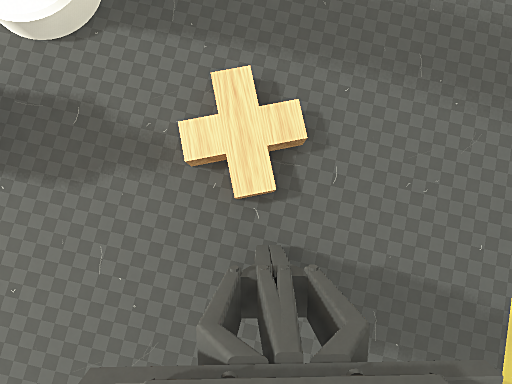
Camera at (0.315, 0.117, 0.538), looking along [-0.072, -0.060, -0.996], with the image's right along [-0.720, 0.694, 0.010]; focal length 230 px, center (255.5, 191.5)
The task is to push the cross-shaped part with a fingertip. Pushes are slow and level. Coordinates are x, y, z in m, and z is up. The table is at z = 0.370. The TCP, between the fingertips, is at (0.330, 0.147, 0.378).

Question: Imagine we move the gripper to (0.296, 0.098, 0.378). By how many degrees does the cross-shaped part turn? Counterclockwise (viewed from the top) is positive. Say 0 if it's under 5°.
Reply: 0
